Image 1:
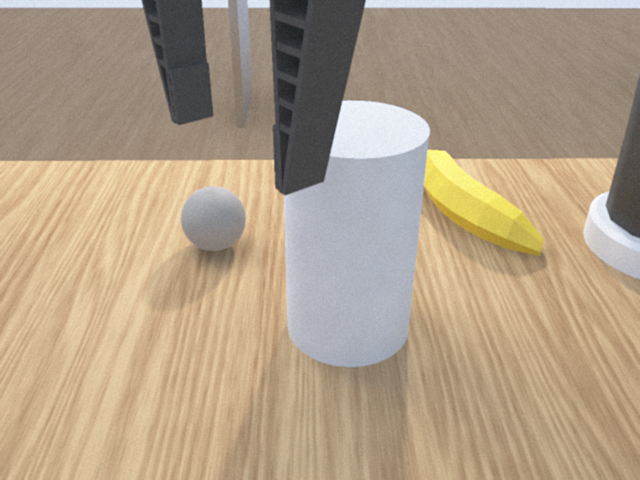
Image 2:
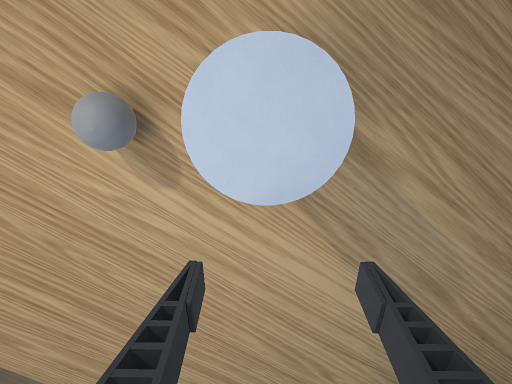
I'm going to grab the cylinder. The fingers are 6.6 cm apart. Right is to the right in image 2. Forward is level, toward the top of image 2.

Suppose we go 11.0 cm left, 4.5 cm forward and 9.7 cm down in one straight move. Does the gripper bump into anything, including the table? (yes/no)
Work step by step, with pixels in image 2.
Path of the gripper's tip: (280, 275) to (109, 122)
Height above the table: 11.9 cm to 2.3 cm
After 7.1 cm, a finger hits the cylinder at (259, 205).
Answer: yes
